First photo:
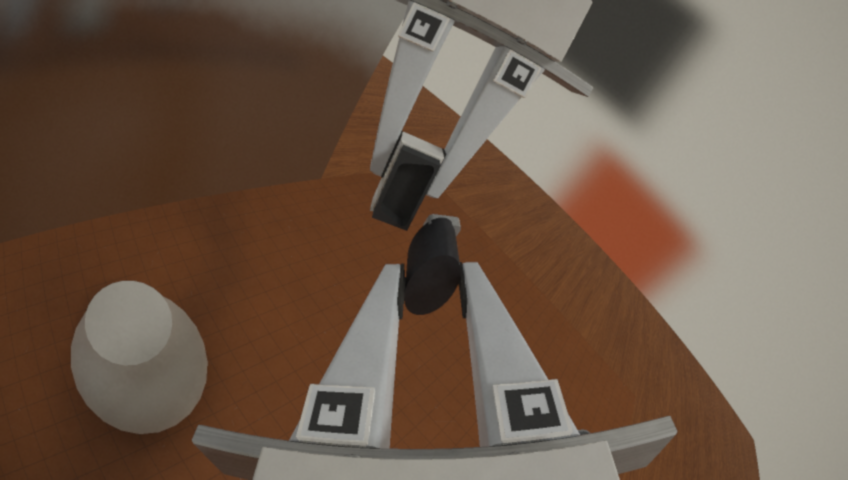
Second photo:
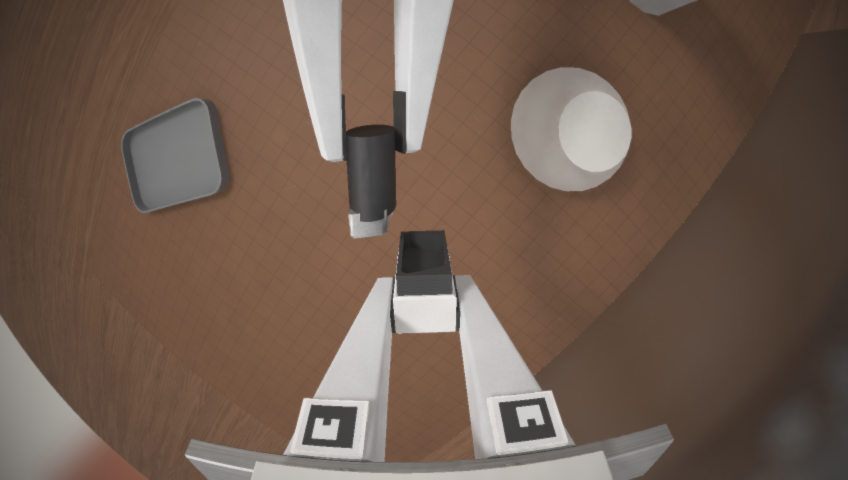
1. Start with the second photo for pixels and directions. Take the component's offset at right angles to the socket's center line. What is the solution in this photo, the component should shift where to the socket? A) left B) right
B
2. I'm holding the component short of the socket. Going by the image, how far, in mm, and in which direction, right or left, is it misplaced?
18.5 mm, left
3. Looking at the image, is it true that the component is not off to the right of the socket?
Yes
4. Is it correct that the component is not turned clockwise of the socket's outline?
No
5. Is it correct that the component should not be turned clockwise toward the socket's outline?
Yes
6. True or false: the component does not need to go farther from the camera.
True
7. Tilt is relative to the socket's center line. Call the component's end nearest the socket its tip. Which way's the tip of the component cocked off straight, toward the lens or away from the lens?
Away
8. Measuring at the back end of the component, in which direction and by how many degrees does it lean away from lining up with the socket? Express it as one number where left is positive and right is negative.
-2°
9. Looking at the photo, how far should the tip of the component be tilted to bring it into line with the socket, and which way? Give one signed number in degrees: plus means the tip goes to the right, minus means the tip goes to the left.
2°
